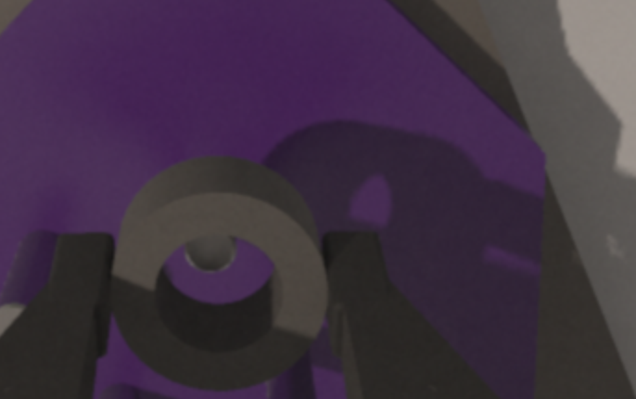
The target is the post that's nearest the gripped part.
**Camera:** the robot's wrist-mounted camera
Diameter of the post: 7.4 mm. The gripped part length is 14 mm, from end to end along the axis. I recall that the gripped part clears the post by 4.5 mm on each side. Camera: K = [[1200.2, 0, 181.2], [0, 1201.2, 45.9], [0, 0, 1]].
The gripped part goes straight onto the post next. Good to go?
Yes. It's lined up and straight, so guide it straight on.
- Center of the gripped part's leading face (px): [218, 249]
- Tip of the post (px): [210, 249]
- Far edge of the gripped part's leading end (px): [218, 339]
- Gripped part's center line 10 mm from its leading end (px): [218, 281]
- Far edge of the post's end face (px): [210, 271]
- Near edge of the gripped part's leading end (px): [218, 154]
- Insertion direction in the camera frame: [0.03, -0.26, 0.97]
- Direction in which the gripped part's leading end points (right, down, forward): [0.03, -0.26, 0.97]
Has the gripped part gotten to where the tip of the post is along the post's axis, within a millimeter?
Yes
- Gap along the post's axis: 0.2 mm
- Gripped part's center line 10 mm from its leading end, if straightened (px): [218, 281]
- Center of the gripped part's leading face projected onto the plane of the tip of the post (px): [218, 248]
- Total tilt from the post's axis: 0.2°
